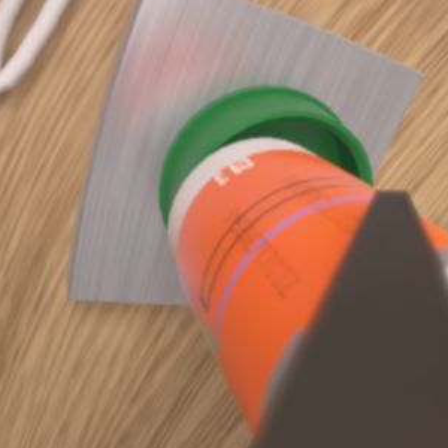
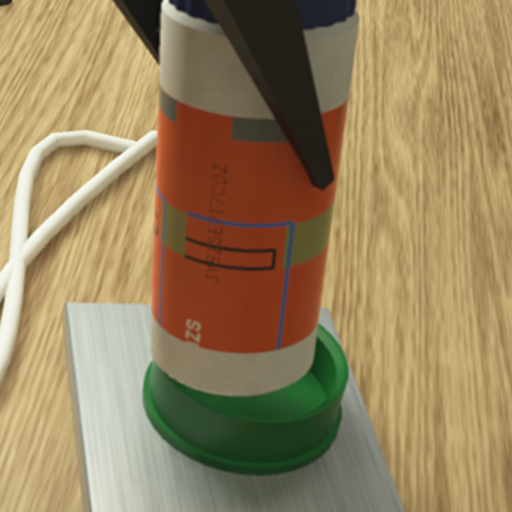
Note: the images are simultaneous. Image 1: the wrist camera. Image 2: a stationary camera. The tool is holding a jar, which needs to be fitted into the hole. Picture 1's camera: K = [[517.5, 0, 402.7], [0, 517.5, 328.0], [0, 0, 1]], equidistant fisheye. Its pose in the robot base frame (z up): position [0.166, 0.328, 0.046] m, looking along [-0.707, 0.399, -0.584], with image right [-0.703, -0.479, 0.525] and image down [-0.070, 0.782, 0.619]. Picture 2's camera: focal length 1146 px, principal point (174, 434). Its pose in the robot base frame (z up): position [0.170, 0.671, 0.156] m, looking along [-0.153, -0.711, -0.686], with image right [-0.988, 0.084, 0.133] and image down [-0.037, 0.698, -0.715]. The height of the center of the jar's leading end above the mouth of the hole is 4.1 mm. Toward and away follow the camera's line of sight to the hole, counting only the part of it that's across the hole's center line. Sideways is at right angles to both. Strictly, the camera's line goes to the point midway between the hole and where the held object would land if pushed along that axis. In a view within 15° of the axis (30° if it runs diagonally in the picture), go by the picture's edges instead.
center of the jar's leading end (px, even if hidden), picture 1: (255, 225)
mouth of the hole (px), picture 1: (280, 211)
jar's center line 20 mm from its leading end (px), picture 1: (277, 250)
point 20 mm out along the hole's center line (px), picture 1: (305, 244)
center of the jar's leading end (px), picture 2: (231, 353)
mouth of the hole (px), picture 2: (252, 355)
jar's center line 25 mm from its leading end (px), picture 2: (236, 286)
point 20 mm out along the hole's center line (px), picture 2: (263, 308)
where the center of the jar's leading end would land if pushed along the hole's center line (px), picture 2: (228, 363)
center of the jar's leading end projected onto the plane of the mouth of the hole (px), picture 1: (250, 219)
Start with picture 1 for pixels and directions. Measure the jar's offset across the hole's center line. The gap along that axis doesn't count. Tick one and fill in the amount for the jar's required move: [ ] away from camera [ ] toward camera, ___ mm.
Away from camera, 4 mm
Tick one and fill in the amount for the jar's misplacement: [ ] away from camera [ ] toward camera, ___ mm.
Toward camera, 4 mm
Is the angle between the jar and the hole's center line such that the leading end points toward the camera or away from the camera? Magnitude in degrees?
away, 8 deg
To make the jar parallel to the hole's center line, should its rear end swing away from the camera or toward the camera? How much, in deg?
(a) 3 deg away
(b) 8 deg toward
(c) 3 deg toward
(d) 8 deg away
d
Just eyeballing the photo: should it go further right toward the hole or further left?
It should go further right.
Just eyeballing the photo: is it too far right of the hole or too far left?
It's too far left.
